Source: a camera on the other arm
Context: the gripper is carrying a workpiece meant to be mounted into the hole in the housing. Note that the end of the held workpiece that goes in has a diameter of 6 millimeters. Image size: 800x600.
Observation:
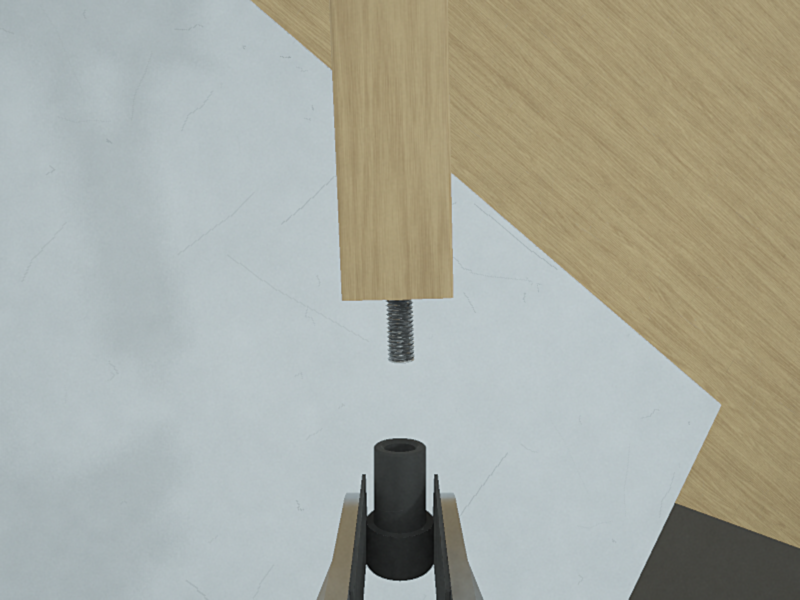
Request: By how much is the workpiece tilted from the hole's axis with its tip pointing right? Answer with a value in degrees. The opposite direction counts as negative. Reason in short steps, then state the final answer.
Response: Tip at (401, 360)
50 mm back along its center line: (393, 117)
If it were straight, that would be at (401, 129)
The difference has a component of 7.1 px left
At about 4.79 px/mm, that's 7.1 / 4.79 = 1.5 mm
Its back end leans asin(1.5 / 50) = 2° that way, so its tip points right
=> 2

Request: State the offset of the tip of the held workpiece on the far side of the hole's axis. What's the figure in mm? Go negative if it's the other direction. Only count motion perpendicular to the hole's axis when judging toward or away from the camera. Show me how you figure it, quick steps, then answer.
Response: Tip at (401, 360), hole at (400, 445)
Gap along the axis ≈ 17.9 mm
Pushed straight in, it lands at (401, 443)
Its miss has a component of 2.0 px farther from the camera
Scale that way ≈ 1.52 px/mm
Offset = 2.0 / 1.52 = 1.3 mm
=> 1.3

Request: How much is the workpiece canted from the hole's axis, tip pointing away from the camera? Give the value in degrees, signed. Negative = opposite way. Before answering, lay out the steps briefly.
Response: If it were straight, the workpiece would be seen about 83° from end-on
It's seen about 75° from end-on
Its back end leans 83 - 75 = 8° closer to the camera, so its tip points farther from the camera
=> 8

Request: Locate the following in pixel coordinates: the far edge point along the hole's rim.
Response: (400, 440)

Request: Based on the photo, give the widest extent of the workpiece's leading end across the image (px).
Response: 27 px

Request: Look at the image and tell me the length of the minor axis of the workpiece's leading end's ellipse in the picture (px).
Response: 7 px

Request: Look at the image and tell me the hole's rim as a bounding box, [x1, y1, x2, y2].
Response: [384, 440, 415, 450]

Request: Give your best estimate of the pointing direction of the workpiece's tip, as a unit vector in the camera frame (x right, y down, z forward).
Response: [0.03, 0.99, 0.13]

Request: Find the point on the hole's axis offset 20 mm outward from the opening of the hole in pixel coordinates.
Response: (400, 351)
